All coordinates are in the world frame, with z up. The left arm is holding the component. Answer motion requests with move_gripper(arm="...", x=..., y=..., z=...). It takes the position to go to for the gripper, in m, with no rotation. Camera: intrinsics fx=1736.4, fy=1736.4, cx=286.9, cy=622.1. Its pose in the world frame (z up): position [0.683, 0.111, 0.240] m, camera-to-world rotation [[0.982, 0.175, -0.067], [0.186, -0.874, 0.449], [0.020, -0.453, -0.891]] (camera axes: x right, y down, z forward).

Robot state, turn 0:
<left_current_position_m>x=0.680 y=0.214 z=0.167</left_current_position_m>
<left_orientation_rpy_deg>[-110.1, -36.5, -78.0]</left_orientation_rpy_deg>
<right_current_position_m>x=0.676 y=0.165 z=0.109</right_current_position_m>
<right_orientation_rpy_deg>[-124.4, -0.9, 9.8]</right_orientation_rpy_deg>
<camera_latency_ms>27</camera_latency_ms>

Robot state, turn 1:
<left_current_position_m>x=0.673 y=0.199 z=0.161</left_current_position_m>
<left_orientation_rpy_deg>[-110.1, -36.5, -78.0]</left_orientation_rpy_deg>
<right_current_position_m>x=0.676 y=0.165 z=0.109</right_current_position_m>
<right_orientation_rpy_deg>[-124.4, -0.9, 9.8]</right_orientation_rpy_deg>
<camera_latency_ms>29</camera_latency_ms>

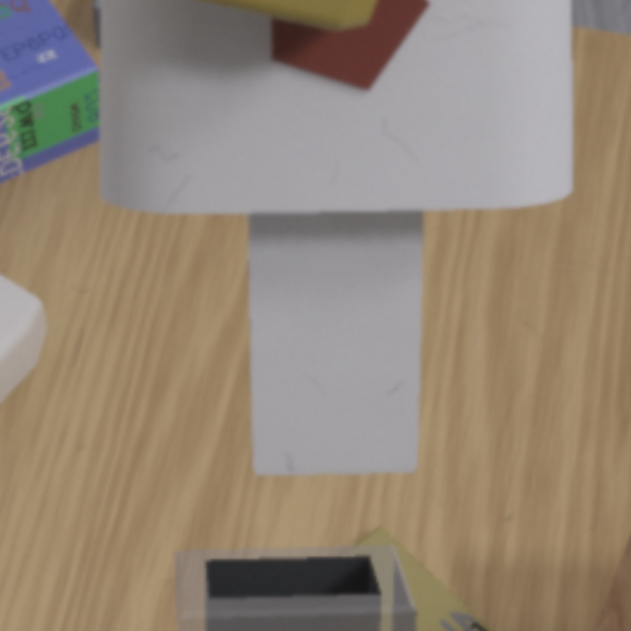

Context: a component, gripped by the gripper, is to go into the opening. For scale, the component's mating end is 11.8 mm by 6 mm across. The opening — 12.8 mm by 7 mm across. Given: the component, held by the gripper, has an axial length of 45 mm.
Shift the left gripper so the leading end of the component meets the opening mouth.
move_gripper(arm="left", x=0.671, y=0.193, z=0.154)

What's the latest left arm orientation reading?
[-110.1, -36.5, -78.0]

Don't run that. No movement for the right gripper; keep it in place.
move_gripper(arm="right", x=0.676, y=0.165, z=0.109)
